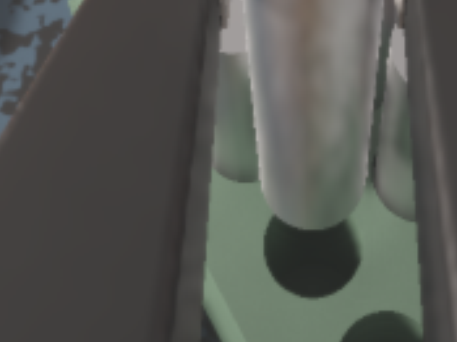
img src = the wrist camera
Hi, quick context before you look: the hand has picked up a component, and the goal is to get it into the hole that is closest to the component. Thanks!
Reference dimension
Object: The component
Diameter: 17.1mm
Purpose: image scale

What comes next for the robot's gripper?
It's lined up and straight, so guide it straight in.
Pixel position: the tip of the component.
(313, 175)
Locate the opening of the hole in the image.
(313, 244)
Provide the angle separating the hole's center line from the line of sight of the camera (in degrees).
17
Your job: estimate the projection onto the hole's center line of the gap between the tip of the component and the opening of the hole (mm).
32.9
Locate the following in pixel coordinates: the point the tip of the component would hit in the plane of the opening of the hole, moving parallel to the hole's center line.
(312, 242)
